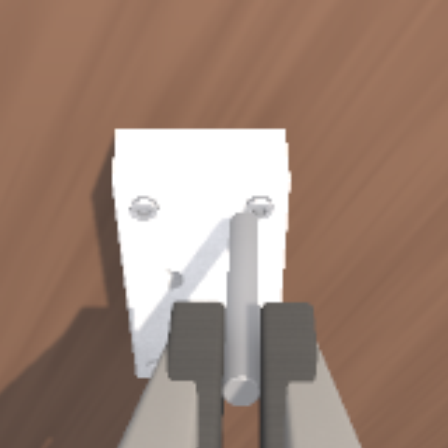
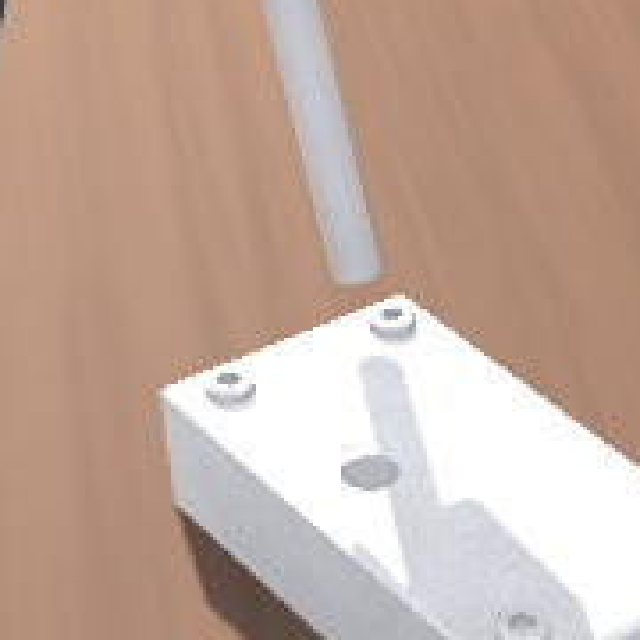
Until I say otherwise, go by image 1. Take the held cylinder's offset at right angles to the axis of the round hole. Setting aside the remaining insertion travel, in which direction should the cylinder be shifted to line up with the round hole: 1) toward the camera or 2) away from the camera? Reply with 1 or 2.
2

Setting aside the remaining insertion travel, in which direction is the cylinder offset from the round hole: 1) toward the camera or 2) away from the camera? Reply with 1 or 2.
1

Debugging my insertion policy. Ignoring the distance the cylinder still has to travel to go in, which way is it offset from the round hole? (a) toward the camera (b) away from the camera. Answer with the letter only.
a

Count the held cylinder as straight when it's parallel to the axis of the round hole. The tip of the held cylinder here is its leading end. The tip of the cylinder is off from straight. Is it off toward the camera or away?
away

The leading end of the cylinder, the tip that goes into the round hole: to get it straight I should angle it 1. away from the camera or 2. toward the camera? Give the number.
2

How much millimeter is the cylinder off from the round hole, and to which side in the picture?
14.6 mm to the right

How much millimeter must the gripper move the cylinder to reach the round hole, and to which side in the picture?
14.6 mm to the left

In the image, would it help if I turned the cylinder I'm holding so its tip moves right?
No
